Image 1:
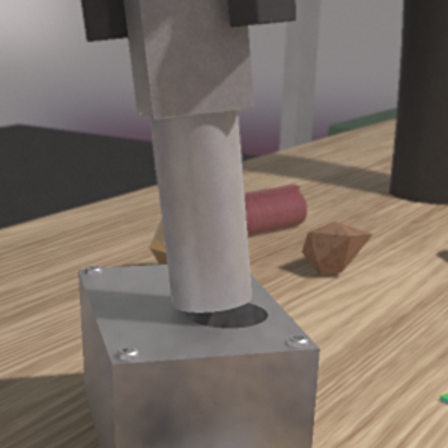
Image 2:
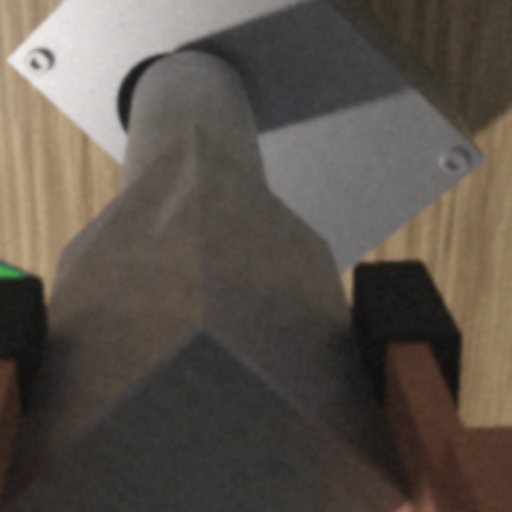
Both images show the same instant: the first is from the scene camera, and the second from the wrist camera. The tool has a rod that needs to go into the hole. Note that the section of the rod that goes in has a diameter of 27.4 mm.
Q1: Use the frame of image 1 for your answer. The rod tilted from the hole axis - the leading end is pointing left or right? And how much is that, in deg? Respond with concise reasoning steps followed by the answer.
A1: Leading end at [212, 300]
50 mm back along its center line: [196, 146]
If it were straight, that would be at [214, 146]
The difference has a component of 18.1 px left
At about 3.18 px/mm, that's 18.1 / 3.18 = 5.7 mm
Its tail end leans asin(5.7 / 50) = 7° that way, so its leading end points right
Final answer: right, 7 degrees

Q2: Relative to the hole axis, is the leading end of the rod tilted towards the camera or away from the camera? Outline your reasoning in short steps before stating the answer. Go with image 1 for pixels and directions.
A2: If it were straight, the rod would be seen about 71° from end-on
It's seen about 74° from end-on
Its tail end leans 74 - 71 = 3° away from the camera, so its leading end points towards the camera
Final answer: towards

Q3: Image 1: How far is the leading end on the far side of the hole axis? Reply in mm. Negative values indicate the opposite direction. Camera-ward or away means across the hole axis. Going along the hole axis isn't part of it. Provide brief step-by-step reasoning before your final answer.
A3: Image 1: leading end at [212, 300], hole at [226, 313]
Image 2: leading end at [190, 106], hole at [173, 107]
Let g be the gap along the axis, d the offset away from image 1's camera, and s the offset to the right in image 1
s ≈ -5.2 mm
In image 1 it looks 4.5 mm out along the axis: 0.94 g + 0.34 d = 4.5
In image 2 it looks 3.7 mm across the axis (right is positive): 0.75 d - 0.66 s = 3.7
Solving: g = 4.7 mm, d = 0.4 mm
Final answer: +0.4
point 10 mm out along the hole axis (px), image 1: [227, 285]
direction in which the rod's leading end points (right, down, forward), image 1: [0.09, 0.90, 0.43]
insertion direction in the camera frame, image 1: [-0.02, 0.88, 0.48]
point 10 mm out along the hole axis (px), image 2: [168, 124]
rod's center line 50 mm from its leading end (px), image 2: [194, 212]
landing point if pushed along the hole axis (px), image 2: [192, 99]
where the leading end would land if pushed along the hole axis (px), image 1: [211, 313]
